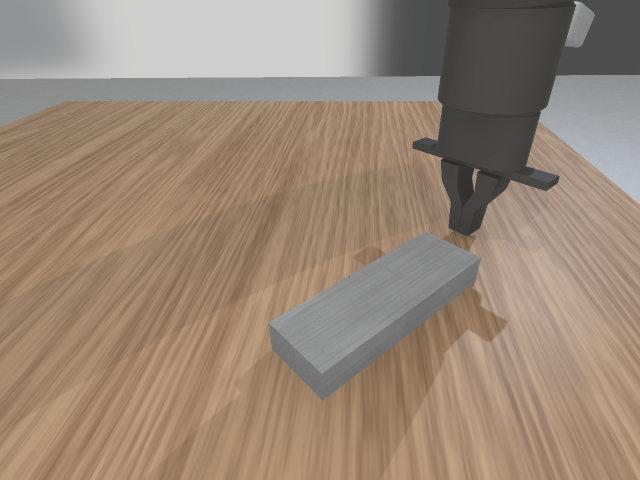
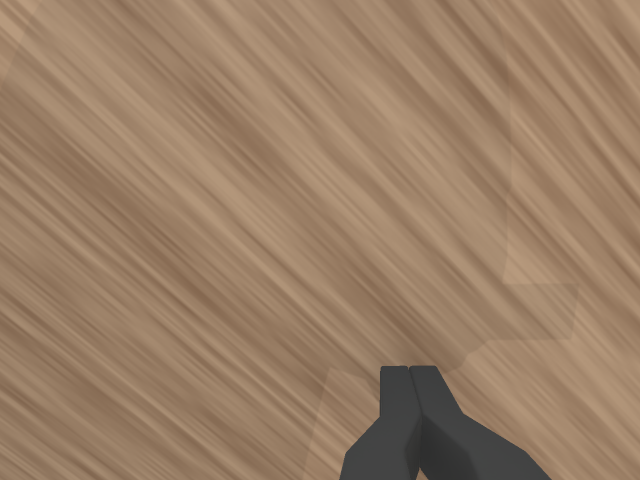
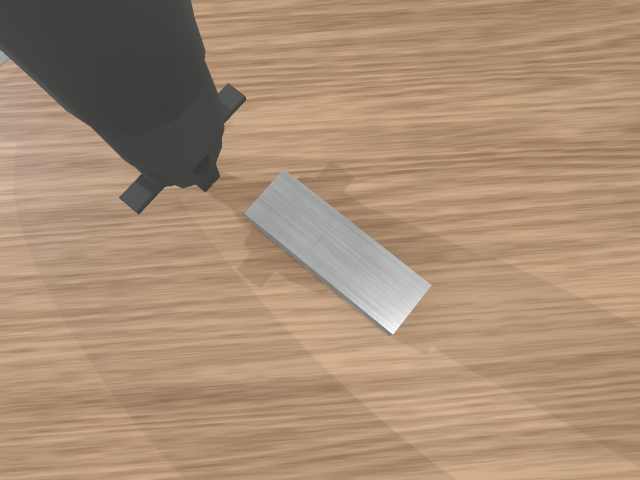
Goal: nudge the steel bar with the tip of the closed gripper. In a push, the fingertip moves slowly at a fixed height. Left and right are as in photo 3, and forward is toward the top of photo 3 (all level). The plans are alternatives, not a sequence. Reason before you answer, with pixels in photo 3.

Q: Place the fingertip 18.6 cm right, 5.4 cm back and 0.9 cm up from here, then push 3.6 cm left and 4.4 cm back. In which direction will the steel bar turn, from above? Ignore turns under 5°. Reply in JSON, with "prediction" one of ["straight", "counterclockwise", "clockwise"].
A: Center of mass: [335, 251]
Path: [451, 242] to [403, 302]
Looking along the push, its line passes 6.1 cm left of the center of mass.
Pushing on the left turns it clockwise.
Answer: {"prediction": "clockwise"}

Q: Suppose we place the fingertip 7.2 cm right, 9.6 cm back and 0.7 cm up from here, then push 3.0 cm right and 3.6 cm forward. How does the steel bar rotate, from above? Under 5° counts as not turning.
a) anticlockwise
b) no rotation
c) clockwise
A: Center of mass: [335, 251]
Path: [294, 299] to [336, 250]
The line of the push goes through the center of mass.
That leaves almost no lever to turn it.
Answer: b

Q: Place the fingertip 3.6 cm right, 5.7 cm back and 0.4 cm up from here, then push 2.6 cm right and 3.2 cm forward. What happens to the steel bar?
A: Center of mass: [335, 251]
Path: [246, 248] to [282, 207]
Looking along the push, its line passes 5.3 cm left of the center of mass.
Pushing on the left turns it clockwise.
Answer: It slides, and turns clockwise by about 20° (seen from above).

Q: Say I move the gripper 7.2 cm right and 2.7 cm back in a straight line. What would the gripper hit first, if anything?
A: Path of the gripper's tip: [204, 176] to [296, 210]
Height above the table: 0.5 cm to 0.5 cm
After 4.1 cm, a finger hits the steel bar at [258, 197].
Answer: The steel bar

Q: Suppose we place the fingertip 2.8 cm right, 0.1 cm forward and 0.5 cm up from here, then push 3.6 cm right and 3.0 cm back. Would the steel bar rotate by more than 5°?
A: Center of mass: [335, 251]
Path: [239, 173] to [285, 210]
Looking along the push, its line passes 0.1 cm left of the center of mass.
That leaves almost no lever to turn it.
Answer: No

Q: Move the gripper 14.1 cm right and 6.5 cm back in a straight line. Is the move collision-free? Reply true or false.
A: Path of the gripper's tip: [204, 176] to [388, 258]
Height above the table: 0.5 cm to 0.5 cm
After 4.0 cm, a finger hits the steel bar at [255, 200].
Answer: false

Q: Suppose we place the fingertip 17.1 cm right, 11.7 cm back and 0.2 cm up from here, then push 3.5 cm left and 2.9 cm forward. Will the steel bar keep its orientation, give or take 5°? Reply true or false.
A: Center of mass: [335, 251]
Path: [432, 330] to [383, 290]
The line of the push goes through the center of mass.
That leaves almost no lever to turn it.
Answer: true

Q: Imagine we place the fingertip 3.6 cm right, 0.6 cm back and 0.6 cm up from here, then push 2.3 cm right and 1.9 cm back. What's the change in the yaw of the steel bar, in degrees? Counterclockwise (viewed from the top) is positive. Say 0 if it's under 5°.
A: Center of mass: [335, 251]
Path: [249, 181] to [278, 205]
The line of the push goes through the center of mass.
That leaves almost no lever to turn it.
Answer: 0
